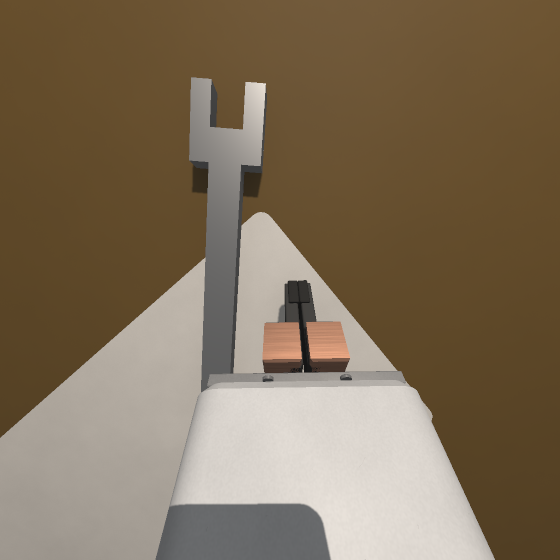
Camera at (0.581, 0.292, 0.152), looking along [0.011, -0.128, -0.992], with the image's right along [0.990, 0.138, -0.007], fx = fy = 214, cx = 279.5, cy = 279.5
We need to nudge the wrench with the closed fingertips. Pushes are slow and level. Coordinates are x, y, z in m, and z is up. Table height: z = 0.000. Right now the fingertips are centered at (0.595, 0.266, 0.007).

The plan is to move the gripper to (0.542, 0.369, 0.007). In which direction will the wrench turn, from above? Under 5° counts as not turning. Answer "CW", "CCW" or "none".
CCW
